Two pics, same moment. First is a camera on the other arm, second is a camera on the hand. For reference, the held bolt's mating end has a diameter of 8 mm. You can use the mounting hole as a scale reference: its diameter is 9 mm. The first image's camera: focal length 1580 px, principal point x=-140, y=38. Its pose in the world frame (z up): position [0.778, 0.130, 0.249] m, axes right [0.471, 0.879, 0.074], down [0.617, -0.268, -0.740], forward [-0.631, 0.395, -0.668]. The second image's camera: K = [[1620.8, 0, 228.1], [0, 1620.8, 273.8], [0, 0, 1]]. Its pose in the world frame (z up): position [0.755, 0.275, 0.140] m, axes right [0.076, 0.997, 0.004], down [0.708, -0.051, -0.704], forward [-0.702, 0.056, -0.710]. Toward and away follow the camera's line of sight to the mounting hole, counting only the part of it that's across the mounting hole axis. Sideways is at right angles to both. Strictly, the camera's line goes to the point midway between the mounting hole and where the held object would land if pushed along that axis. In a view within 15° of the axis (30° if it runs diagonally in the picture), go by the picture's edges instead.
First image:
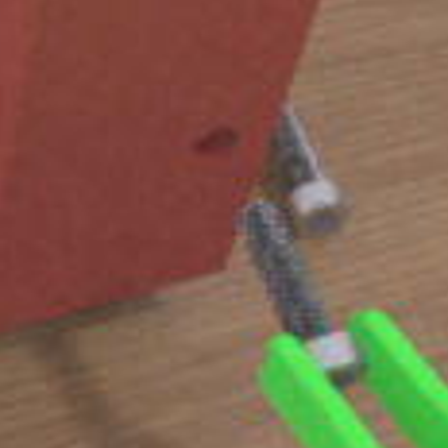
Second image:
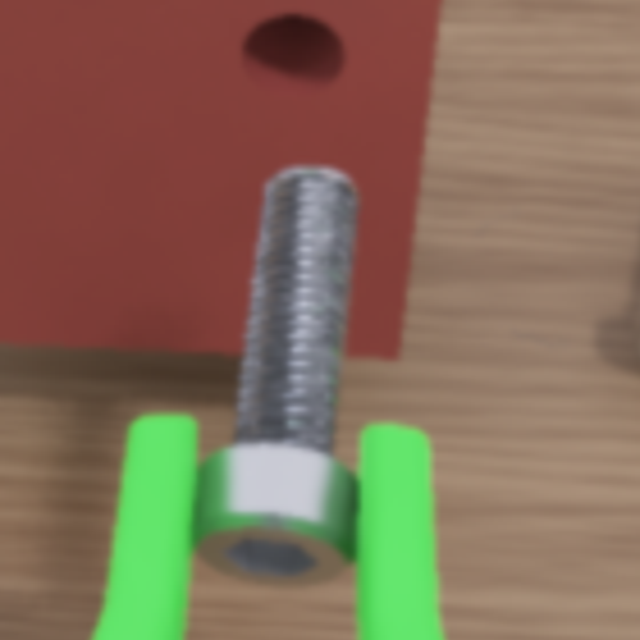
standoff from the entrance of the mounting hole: 12 mm
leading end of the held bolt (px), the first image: x=253, y=211
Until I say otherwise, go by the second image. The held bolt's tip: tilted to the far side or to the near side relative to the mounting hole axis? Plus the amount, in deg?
12° to the near side
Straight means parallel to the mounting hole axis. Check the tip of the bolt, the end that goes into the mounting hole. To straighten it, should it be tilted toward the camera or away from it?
Away from it
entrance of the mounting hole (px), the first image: x=215, y=146
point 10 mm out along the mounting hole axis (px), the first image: x=244, y=186
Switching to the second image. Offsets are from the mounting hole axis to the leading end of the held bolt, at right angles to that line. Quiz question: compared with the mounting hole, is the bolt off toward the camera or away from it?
Away from it
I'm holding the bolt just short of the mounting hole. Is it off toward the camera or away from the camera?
It's off away from the camera.
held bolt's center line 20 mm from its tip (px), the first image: x=301, y=314
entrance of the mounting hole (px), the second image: x=293, y=56
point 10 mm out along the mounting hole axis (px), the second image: x=289, y=131
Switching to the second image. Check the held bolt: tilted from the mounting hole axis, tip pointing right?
yes
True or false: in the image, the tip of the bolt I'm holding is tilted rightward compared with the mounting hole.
True
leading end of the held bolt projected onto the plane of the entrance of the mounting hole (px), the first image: x=219, y=163
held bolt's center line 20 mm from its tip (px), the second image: x=288, y=404
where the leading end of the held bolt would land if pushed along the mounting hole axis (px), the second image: x=315, y=102
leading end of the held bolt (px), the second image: x=312, y=192
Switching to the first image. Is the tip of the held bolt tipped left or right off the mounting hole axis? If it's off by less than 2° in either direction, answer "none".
right
